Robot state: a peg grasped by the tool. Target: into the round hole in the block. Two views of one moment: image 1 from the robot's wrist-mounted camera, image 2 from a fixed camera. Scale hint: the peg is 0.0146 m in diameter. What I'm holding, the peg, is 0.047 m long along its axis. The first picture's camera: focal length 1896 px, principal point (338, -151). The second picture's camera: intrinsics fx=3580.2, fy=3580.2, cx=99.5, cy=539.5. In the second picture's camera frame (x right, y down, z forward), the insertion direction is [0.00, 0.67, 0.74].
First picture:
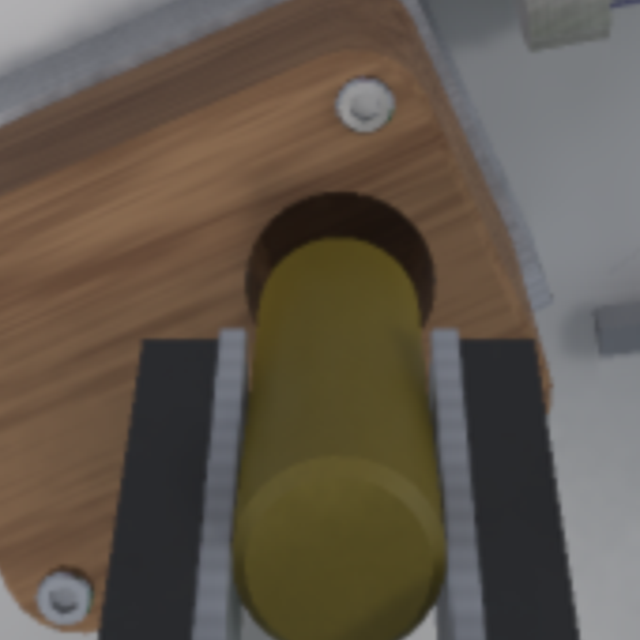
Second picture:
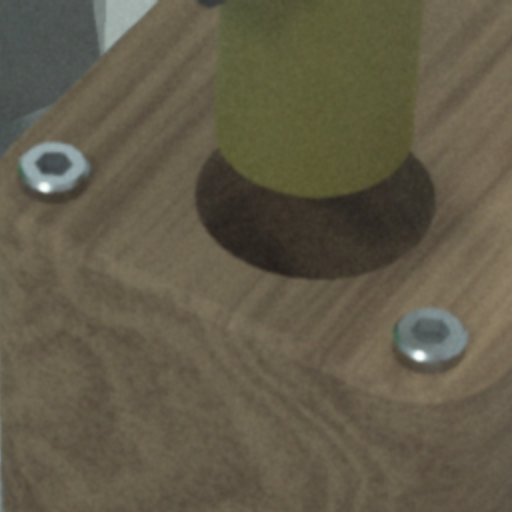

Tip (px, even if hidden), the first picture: (338, 311)
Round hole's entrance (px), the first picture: (340, 283)
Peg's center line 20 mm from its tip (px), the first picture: (338, 400)
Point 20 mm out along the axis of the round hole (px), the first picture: (340, 366)
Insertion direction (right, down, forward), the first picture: [0.00, -0.12, 0.99]
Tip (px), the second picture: (313, 140)
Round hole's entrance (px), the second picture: (315, 196)
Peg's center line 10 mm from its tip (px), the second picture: (319, 35)
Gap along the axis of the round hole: 4.9 mm
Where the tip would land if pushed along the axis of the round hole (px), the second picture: (310, 189)
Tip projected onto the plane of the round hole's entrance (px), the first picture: (338, 292)
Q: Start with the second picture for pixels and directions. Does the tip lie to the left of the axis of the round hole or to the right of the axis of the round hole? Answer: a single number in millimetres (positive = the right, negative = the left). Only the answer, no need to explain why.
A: -0.4
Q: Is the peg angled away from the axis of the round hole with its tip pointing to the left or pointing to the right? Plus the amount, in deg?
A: 0°
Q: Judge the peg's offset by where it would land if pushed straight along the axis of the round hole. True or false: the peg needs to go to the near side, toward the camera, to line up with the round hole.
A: True
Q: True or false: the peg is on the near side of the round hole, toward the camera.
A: False
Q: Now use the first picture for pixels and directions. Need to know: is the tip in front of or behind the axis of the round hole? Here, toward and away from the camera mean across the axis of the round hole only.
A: Behind
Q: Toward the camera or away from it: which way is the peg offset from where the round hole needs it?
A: Away
